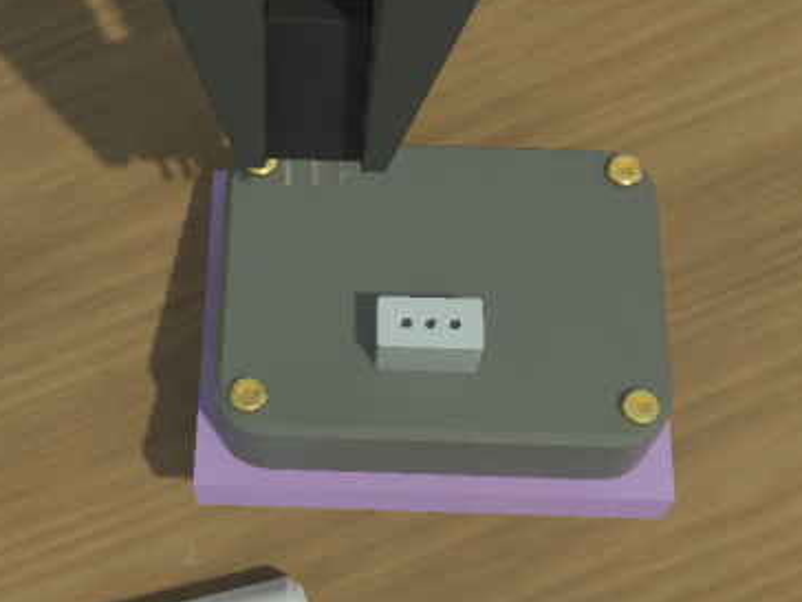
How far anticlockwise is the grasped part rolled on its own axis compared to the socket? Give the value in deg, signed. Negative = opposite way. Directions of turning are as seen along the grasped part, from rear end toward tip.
0
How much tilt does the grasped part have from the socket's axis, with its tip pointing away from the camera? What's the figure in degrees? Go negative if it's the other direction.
0
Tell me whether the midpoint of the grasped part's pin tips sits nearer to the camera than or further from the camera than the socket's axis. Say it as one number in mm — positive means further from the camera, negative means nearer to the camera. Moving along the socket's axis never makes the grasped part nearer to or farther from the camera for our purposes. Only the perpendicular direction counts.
5
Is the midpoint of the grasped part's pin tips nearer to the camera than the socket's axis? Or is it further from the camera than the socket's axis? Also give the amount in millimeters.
further, 5 mm
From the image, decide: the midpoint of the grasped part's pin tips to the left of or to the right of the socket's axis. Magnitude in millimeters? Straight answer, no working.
left, 18 mm
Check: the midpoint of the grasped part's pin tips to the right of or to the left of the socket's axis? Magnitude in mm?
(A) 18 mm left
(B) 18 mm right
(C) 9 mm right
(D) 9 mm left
A
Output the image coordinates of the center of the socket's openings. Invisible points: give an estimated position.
(430, 322)
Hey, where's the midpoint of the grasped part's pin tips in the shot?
(313, 181)
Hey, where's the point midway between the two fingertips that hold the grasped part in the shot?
(314, 138)
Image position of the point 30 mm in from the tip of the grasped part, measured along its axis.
(318, 14)
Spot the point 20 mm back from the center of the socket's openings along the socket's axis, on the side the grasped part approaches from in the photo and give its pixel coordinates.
(446, 246)
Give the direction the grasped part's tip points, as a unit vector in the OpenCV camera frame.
[0.00, 0.36, 0.93]
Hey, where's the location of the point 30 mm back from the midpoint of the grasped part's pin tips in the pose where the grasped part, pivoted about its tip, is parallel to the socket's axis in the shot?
(318, 14)
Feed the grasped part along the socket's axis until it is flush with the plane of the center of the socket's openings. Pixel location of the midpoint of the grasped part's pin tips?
(309, 278)
